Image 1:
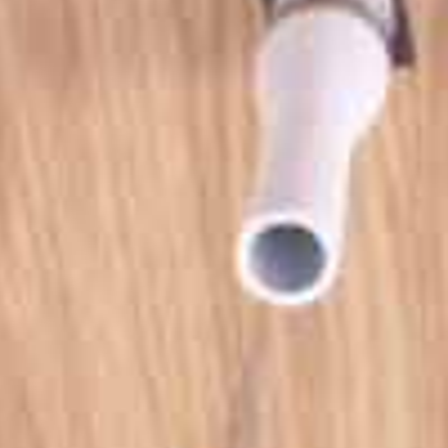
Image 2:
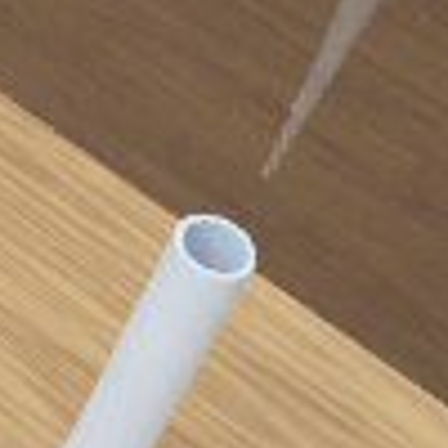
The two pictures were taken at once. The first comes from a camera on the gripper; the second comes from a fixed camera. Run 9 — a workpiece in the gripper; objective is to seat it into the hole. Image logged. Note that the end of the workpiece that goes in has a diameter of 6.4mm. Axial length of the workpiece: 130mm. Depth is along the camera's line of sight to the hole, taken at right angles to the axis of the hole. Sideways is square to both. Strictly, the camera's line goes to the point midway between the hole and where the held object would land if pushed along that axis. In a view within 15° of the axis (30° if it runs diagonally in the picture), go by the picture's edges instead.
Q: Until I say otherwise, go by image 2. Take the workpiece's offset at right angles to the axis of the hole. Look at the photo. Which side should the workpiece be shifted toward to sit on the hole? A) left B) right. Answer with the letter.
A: A
